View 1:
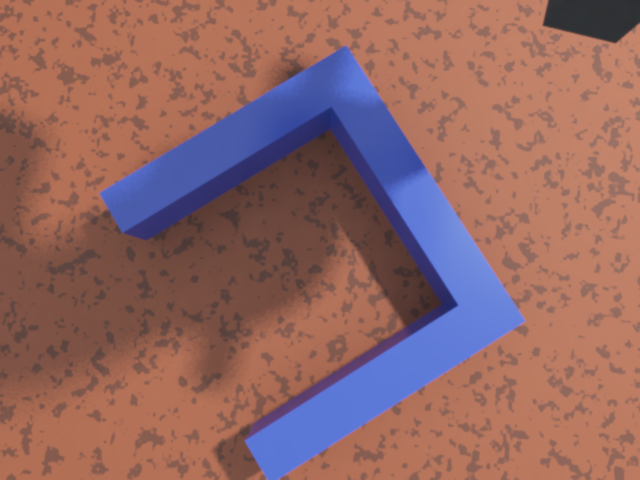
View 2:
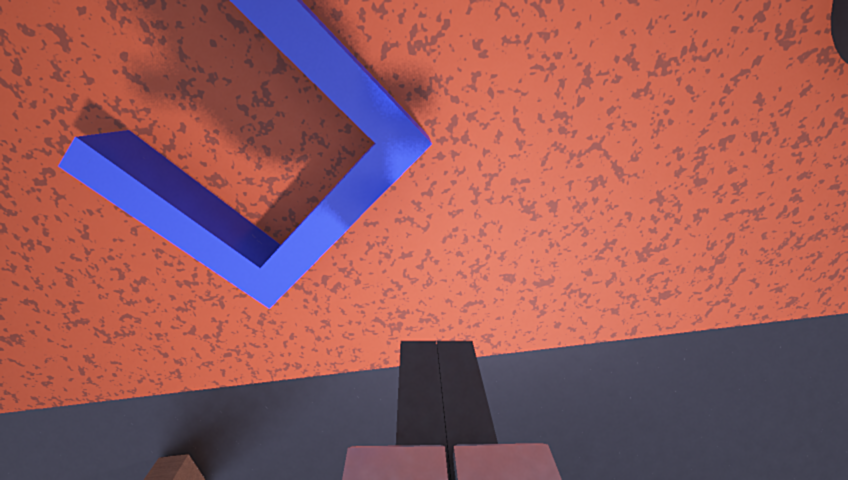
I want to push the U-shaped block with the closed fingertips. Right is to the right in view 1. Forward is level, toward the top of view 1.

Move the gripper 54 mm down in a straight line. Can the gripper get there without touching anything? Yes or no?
Yes
